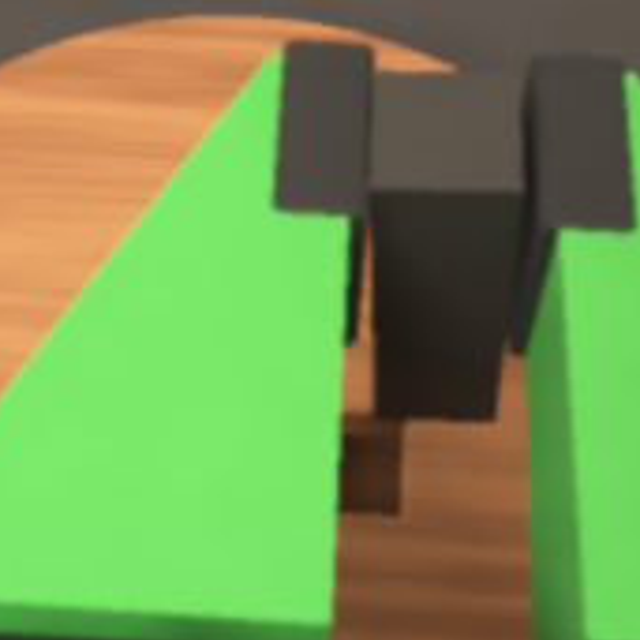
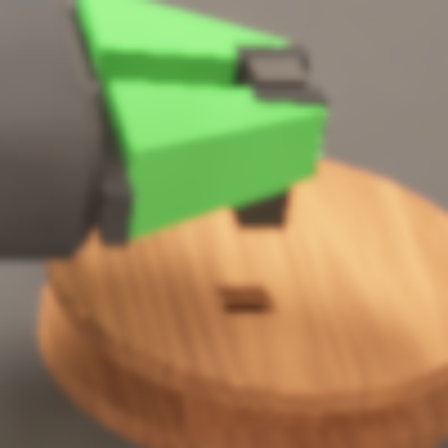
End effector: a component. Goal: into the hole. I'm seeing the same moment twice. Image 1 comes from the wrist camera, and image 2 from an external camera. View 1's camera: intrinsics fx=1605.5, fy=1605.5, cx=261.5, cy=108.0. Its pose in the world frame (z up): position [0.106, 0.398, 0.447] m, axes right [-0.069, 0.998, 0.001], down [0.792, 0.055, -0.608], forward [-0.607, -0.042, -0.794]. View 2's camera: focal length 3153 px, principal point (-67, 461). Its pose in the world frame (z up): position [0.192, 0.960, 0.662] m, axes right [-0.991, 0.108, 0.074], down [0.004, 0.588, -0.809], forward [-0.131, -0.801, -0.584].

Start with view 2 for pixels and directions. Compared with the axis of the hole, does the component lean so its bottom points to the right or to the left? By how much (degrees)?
Right, 1°

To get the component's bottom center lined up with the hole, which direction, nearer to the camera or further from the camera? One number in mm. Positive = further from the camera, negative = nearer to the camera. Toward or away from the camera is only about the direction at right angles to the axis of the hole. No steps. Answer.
+6.6

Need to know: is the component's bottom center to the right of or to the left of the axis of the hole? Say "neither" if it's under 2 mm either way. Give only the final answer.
neither

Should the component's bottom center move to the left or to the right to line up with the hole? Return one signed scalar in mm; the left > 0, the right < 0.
-0.3

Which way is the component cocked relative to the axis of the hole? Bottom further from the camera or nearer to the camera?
Nearer

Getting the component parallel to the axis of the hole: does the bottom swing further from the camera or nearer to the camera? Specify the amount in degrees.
Further, 3°

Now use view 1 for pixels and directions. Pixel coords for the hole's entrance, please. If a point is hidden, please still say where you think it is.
(350, 459)

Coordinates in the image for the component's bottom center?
(434, 367)

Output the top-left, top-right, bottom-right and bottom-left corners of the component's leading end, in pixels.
(375, 313), (493, 316), (496, 423), (372, 419)

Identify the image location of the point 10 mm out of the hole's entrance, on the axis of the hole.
(354, 413)

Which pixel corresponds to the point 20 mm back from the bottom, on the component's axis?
(440, 241)

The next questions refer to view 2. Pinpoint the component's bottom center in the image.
(257, 218)

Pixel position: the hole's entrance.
(246, 297)

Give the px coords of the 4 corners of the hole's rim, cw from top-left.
(217, 283), (266, 284), (276, 311), (226, 311)

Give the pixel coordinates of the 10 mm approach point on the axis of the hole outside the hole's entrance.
(252, 258)

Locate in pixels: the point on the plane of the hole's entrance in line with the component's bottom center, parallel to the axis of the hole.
(242, 313)

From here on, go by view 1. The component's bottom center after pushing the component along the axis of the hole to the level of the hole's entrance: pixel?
(413, 483)

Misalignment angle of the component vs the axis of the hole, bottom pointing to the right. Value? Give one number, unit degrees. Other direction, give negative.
+4

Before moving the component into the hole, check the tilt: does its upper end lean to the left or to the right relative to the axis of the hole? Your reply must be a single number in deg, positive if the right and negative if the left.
-4
